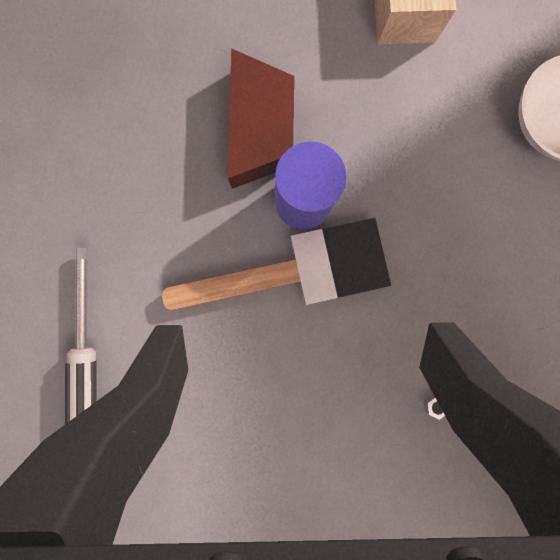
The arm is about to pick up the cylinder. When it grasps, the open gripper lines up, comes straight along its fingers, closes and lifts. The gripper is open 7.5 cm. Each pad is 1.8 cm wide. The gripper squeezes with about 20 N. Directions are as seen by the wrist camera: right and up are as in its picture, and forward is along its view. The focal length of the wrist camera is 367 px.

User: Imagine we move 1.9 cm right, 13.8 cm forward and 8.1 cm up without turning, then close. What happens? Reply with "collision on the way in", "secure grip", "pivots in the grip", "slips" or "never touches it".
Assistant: secure grip

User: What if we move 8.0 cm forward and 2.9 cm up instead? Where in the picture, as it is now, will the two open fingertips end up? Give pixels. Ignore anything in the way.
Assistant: (224, 266) and (365, 265)

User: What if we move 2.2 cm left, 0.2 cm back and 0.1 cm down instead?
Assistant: (113, 355) and (357, 352)

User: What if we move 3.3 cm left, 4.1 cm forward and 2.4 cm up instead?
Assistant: (133, 275) and (309, 273)
